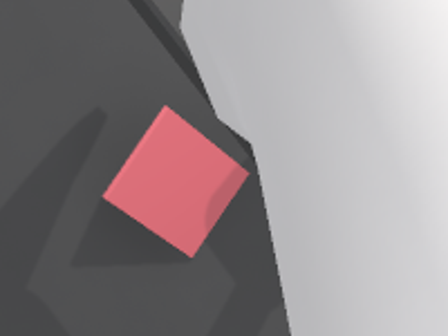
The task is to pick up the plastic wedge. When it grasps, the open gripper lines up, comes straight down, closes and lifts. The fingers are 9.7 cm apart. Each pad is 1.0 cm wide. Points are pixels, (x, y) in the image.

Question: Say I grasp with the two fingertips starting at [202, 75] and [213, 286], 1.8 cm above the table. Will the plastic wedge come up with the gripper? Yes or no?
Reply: No
